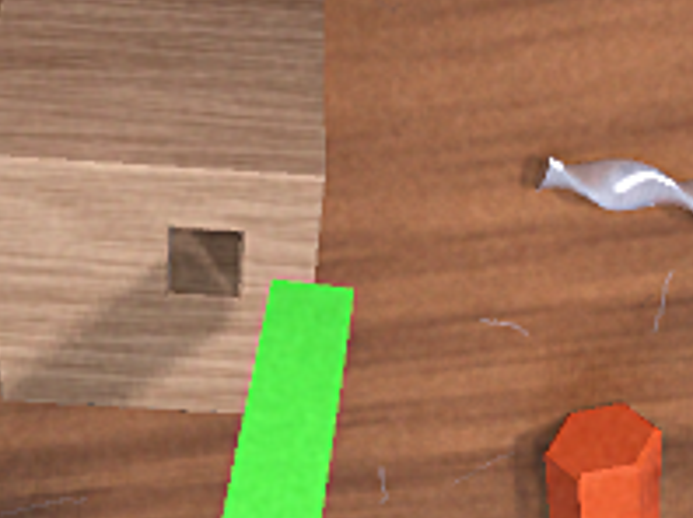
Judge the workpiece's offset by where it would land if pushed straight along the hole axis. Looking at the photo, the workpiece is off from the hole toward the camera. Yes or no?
Yes
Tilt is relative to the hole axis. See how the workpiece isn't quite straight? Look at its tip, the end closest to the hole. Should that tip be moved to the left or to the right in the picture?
Left
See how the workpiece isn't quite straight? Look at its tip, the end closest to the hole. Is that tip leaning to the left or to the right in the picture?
Right
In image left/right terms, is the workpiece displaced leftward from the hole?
No
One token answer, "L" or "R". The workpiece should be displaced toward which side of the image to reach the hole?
L
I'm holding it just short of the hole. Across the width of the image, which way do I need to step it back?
To the left.
